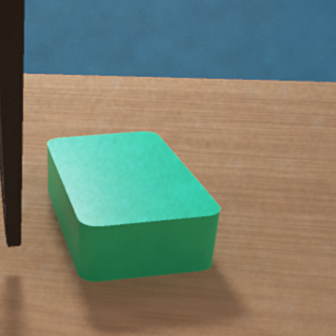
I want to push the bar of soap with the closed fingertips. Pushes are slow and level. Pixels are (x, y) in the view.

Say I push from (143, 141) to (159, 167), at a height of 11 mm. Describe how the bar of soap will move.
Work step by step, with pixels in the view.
In the view, it goes mostly down.
The center of mass is at (122, 197).
The push's line passes right of the center of mass.
Pushing down, right of the center of mass, turns it clockwise.
Answer: It slides, and turns clockwise by about 10° (seen from above).
